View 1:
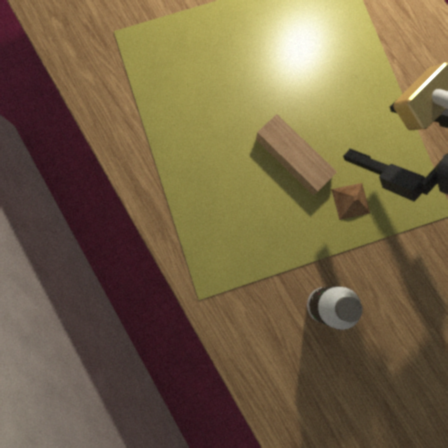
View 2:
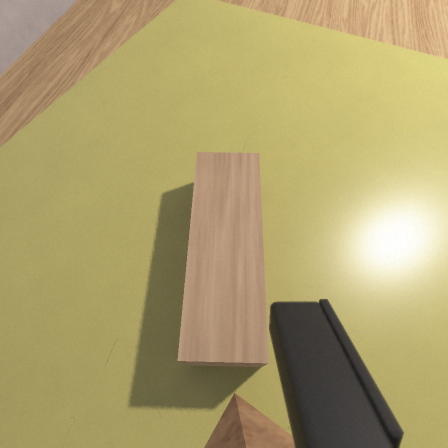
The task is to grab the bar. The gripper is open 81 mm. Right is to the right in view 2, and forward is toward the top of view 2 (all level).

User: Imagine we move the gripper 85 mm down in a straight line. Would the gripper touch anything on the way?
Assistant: Yes.
